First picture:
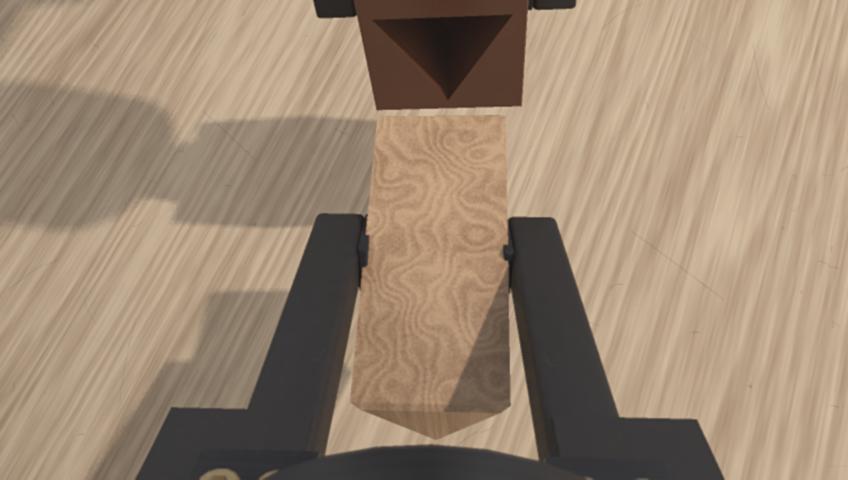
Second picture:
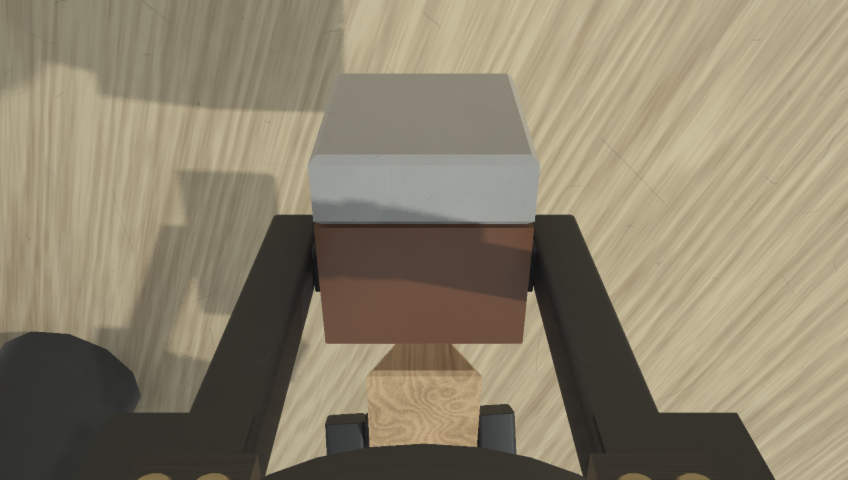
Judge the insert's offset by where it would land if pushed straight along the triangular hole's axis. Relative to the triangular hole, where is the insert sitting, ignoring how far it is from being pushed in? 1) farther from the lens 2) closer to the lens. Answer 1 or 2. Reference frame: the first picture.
1
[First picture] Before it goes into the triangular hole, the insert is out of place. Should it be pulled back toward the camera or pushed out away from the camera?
Pulled back
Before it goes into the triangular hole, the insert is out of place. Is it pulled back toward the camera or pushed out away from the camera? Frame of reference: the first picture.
Pushed out
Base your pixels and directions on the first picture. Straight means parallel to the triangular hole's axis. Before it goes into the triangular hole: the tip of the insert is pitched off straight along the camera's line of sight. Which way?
Toward the lens
